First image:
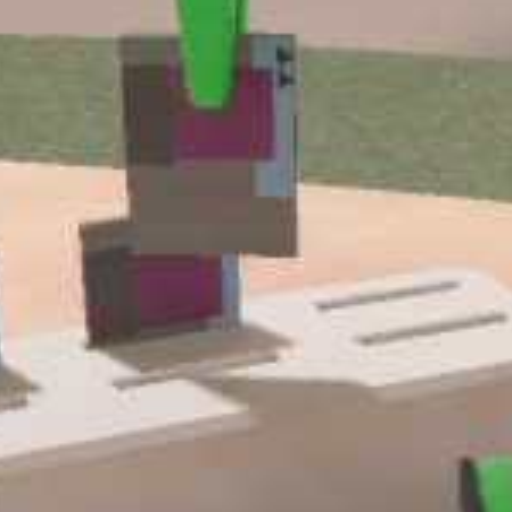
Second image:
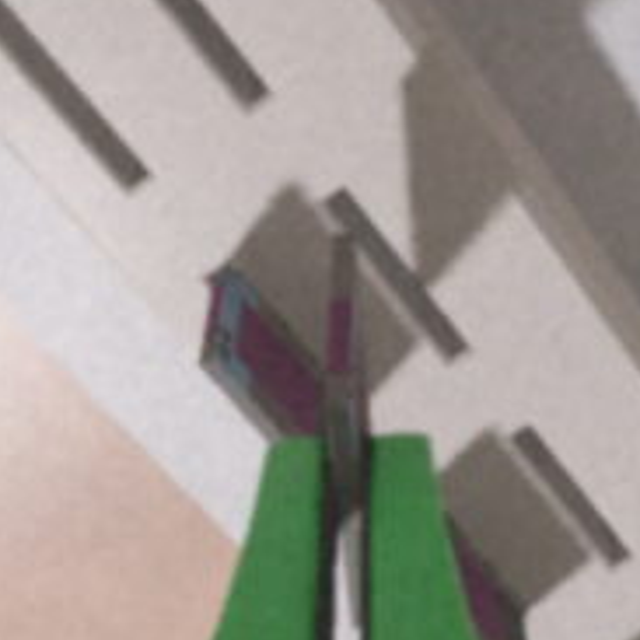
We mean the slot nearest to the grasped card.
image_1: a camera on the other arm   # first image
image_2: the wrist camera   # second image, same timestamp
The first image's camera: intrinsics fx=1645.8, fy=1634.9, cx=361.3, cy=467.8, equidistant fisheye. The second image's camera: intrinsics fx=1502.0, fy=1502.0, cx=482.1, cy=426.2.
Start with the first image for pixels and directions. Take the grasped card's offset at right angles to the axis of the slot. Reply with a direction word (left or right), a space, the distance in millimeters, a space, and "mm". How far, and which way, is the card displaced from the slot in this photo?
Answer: right 2.9 mm

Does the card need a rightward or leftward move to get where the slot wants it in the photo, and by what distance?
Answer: Leftward, 2.9 mm

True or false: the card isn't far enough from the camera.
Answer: False

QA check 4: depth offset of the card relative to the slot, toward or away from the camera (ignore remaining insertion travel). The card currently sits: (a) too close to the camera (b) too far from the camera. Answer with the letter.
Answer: b

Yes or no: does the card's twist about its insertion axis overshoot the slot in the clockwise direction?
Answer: Yes

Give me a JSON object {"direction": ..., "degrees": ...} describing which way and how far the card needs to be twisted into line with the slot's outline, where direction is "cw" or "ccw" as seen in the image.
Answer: {"direction": "ccw", "degrees": 31}
